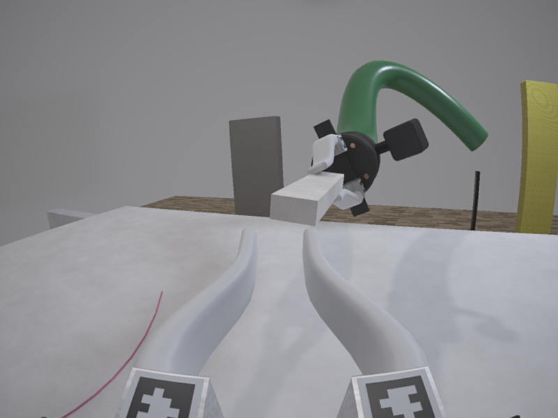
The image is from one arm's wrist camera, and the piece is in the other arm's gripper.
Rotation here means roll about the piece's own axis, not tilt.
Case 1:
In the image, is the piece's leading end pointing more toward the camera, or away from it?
Toward
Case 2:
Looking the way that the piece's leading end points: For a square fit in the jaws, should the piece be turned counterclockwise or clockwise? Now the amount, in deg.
Clockwise, 30°
